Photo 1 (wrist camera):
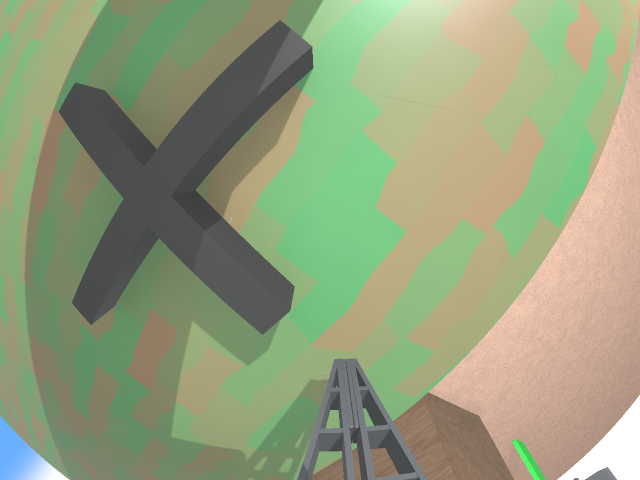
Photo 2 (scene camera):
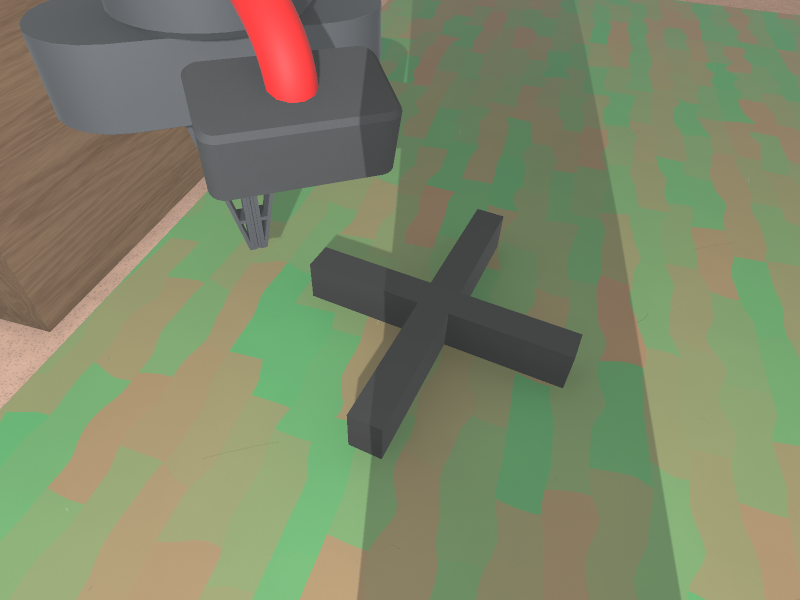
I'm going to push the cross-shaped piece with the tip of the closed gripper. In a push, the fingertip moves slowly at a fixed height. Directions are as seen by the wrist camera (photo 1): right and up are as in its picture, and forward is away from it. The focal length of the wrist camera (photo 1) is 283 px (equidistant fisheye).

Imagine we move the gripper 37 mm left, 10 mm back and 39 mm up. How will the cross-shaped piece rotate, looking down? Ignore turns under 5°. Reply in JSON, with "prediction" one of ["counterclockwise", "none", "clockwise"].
{"prediction": "none"}
